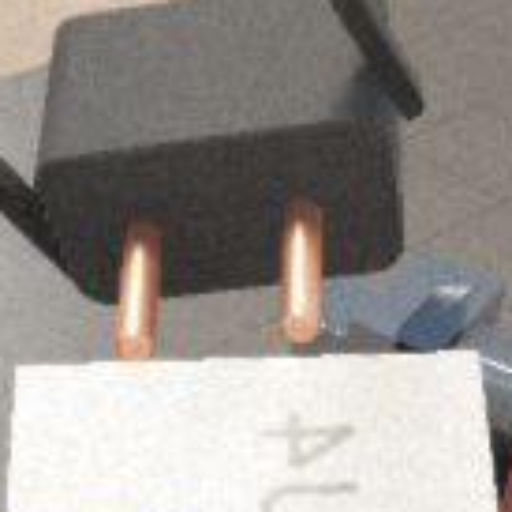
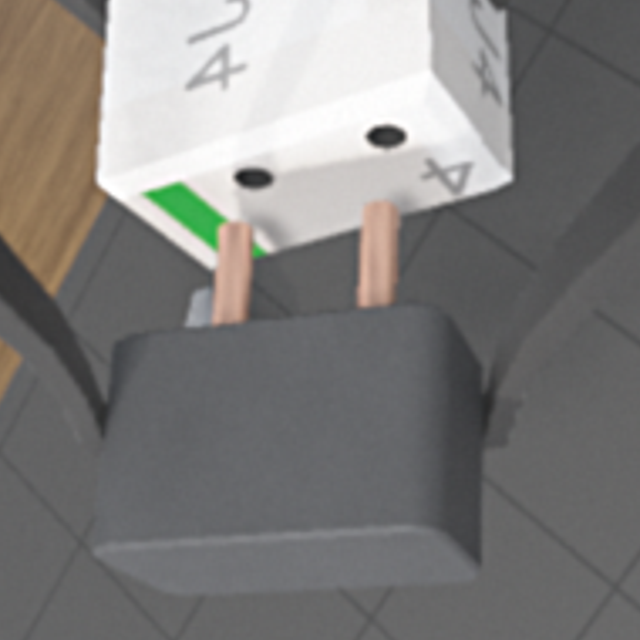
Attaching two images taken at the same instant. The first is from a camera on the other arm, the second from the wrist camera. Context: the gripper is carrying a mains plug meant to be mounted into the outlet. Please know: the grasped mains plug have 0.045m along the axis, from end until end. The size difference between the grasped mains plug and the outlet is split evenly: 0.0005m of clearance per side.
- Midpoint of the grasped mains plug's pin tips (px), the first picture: [216, 341]
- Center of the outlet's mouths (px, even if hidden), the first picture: [198, 388]
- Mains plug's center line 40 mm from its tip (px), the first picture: [229, 98]
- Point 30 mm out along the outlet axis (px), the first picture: [198, 191]
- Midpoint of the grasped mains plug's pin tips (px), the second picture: [307, 217]
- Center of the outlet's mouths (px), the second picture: [318, 157]
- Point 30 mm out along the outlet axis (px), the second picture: [316, 379]
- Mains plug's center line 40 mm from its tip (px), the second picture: [291, 527]
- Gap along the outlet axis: 7.4 mm
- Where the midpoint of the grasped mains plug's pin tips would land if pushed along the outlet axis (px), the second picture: [308, 165]
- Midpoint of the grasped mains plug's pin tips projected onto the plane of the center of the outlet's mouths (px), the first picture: [217, 392]
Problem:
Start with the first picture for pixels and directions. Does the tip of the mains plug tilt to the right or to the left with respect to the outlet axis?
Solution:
Left
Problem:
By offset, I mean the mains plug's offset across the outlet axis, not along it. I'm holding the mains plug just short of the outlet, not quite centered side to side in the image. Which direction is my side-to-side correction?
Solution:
Leftward.
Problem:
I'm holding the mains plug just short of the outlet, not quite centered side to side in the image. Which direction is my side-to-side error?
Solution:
Rightward.
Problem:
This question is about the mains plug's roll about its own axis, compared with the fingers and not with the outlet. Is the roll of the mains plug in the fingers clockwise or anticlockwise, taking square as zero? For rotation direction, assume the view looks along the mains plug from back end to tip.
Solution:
Anticlockwise
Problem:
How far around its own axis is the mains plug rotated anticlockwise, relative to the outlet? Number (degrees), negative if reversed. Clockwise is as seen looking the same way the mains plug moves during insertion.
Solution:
-10
